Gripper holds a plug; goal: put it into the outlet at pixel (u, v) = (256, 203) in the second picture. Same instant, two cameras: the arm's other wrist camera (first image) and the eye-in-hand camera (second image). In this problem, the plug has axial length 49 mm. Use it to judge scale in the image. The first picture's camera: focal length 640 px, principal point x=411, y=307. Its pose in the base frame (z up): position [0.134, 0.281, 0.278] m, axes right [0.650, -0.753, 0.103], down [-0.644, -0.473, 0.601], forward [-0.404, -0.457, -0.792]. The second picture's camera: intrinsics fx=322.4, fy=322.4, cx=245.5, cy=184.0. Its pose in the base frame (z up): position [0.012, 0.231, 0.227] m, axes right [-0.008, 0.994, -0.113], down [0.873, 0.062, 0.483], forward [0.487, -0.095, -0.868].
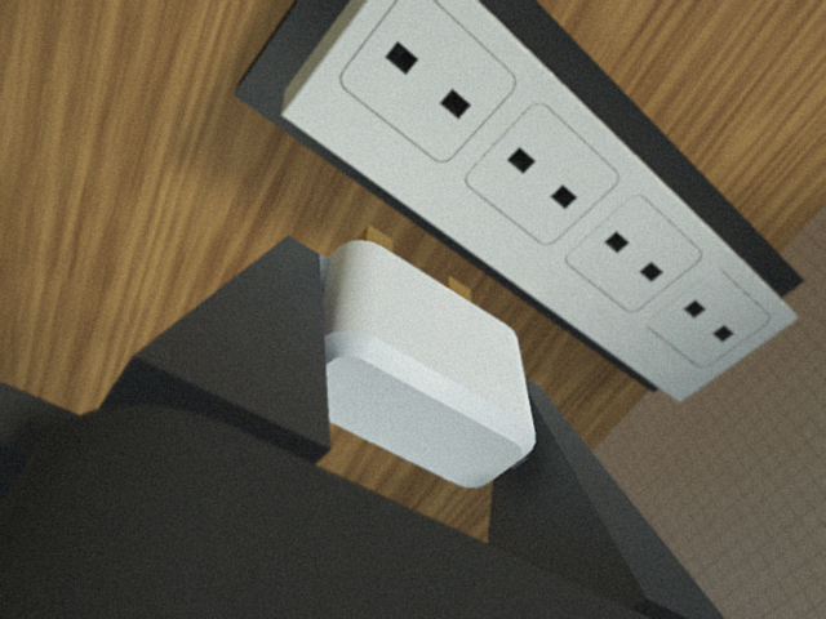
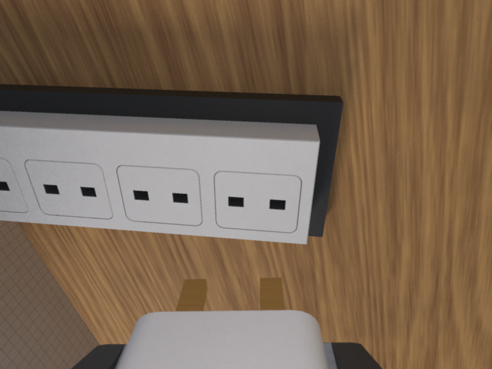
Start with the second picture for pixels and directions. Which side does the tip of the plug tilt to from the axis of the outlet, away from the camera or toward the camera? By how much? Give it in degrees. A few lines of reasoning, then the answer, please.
Tip at x=233, y=282
20 mm back along its center line: x=227, y=340
If it were straight, that would be at x=221, y=344
The difference has a component of 4.5 px toward the camera
At about 2.6 px/mm, that's 4.5 / 2.6 = 1.7 mm
Its rear end leans asin(1.7 / 20) = 5° that way, so its tip points away from the camera
=> 5 degrees away

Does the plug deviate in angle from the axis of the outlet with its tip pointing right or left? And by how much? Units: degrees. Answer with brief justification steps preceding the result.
Tip at x=233, y=282
20 mm back along its center line: x=227, y=340
If it were straight, that would be at x=221, y=344
The difference has a component of 5.6 px right
At about 4.16 px/mm, that's 5.6 / 4.16 = 1.3 mm
Its rear end leans asin(1.3 / 20) = 4° that way, so its tip points left
=> 4 degrees left

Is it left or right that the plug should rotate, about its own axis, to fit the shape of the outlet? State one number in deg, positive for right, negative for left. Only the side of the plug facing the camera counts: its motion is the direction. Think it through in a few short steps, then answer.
Across its tip, its midline runs from x=186, y=283 to x=281, y=281
Matched to the outlet, that would run from x=185, y=280 to x=281, y=284
So it's rolled about 4° left
=> 4

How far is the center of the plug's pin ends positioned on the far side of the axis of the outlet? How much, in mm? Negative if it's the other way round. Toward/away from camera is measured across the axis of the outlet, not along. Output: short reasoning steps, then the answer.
The second picture: tip at x=233, y=282, outlet at x=256, y=203
The first picture: tip at x=415, y=262, outlet at x=429, y=81
Let g be the gap along the axis, d the offset away from the second picture's camera, and s the offset to the right in the second picture
s ≈ -3.5 mm
In the second picture it looks 24.2 mm out along the axis: 0.54 g + 0.84 d + 0.02 s = 24.2
In the first picture it looks -17.3 mm across the axis (right is positive): 0.94 d - 0.34 s = -17.3
Solving: g = 75.5 mm, d = -19.7 mm
=> -19.7

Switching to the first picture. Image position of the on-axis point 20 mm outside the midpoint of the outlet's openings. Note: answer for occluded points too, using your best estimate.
x=438, y=104

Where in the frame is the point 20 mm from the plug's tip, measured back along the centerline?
x=415, y=318

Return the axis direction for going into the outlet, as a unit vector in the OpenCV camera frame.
[-0.10, -0.60, 0.79]

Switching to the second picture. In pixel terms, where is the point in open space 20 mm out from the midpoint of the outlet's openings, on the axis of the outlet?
x=253, y=225

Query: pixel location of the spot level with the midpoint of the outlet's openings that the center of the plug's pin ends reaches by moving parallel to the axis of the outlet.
x=255, y=169

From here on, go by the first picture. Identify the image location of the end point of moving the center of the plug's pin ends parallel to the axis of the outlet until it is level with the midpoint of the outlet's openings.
x=389, y=133
